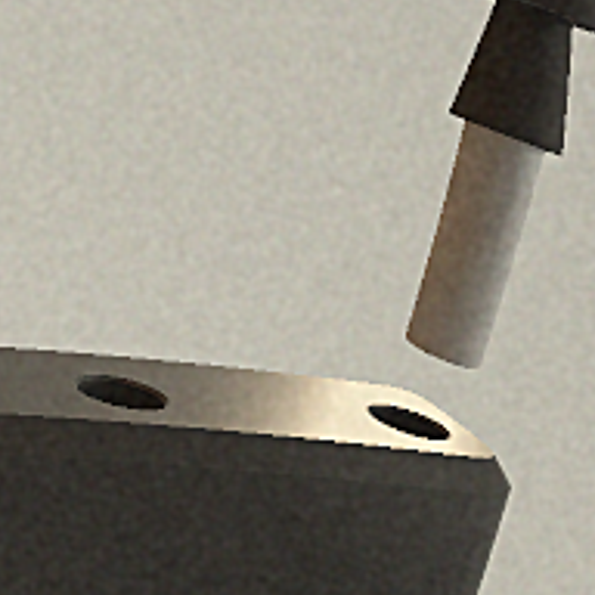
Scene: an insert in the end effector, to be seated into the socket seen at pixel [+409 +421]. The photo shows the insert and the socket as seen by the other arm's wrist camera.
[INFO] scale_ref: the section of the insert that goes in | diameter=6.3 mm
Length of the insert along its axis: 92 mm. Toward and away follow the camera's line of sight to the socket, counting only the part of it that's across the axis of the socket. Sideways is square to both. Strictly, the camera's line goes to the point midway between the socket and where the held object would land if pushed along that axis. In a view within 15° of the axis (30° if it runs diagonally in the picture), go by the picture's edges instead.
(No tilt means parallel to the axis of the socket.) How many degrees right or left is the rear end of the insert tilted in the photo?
4.2° right.
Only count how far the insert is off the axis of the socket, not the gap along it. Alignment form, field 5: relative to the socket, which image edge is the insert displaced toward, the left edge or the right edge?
Right edge
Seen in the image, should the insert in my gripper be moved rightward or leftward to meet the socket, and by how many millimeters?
Leftward, 1 mm
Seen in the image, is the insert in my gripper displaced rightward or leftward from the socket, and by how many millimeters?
Rightward, 1 mm
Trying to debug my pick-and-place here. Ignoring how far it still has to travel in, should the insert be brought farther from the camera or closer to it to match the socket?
Farther
